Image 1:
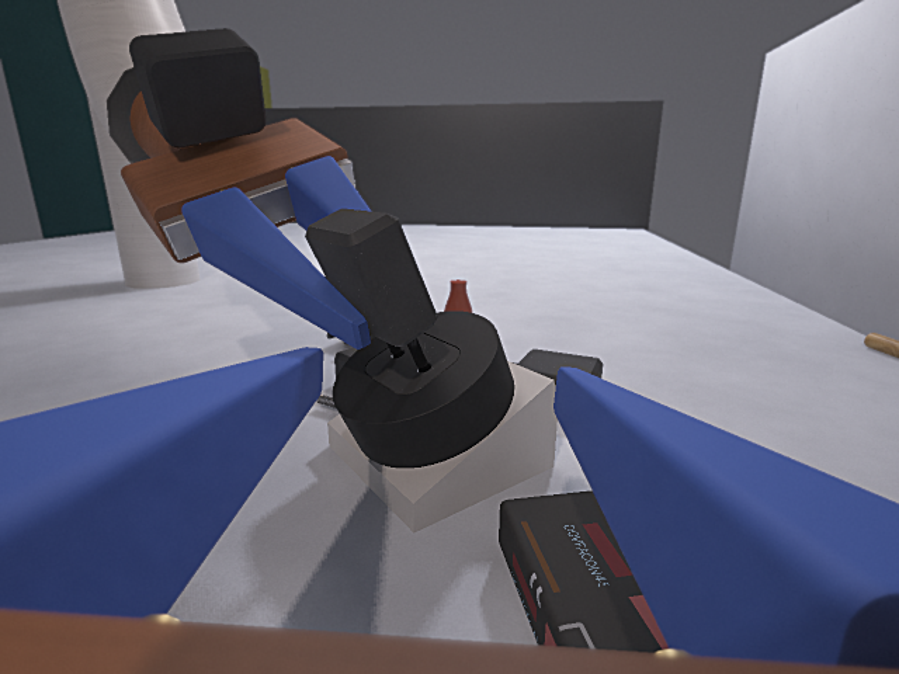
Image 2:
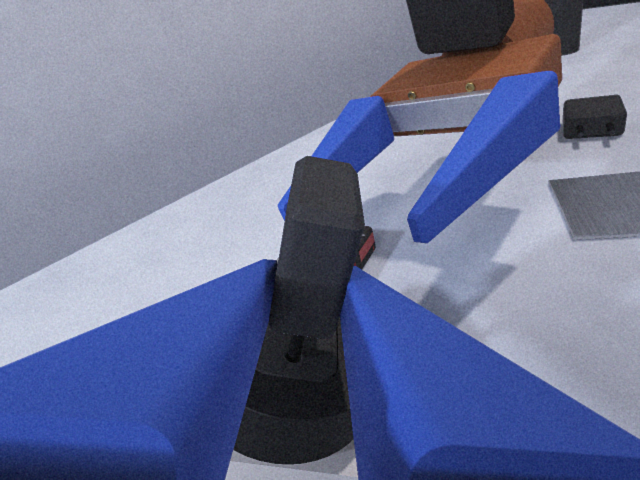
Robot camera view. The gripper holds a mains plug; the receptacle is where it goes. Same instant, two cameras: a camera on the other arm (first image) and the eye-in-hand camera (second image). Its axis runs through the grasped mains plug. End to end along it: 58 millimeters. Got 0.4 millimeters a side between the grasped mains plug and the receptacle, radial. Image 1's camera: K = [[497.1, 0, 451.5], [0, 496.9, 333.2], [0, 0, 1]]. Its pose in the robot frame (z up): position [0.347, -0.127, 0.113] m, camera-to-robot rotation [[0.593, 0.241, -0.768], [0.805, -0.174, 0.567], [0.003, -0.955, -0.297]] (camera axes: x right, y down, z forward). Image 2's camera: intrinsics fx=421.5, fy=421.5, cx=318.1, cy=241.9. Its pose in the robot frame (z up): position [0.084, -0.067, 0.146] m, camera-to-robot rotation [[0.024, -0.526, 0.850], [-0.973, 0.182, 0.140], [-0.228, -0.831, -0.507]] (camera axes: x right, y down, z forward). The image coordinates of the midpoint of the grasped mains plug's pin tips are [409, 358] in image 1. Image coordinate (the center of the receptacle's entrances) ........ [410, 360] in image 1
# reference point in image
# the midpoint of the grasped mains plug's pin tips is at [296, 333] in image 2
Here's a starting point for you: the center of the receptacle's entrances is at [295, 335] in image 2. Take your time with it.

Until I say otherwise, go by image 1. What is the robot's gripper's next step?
It's lined up and straight, so guide it straight in.
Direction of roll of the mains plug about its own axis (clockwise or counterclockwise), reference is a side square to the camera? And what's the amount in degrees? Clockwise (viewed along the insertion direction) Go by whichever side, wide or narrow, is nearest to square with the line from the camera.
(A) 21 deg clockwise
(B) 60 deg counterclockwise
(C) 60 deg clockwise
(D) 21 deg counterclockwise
D
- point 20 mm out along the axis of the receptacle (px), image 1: [391, 318]
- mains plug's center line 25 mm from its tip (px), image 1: [384, 304]
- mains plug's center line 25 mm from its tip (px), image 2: [308, 276]
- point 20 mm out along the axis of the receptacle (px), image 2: [304, 290]
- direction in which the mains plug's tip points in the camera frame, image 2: [-0.18, 0.83, 0.52]
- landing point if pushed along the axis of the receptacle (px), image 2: [295, 335]
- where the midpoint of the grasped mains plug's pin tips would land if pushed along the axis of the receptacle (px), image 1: [410, 360]
